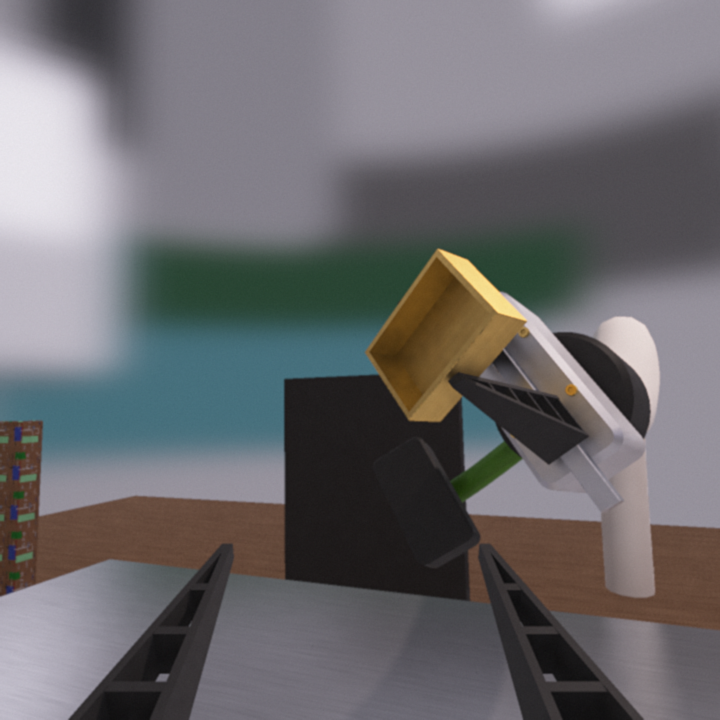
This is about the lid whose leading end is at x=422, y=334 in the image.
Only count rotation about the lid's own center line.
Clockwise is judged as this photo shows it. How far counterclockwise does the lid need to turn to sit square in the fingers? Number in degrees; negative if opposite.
-4
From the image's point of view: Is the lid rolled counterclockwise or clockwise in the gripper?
counterclockwise
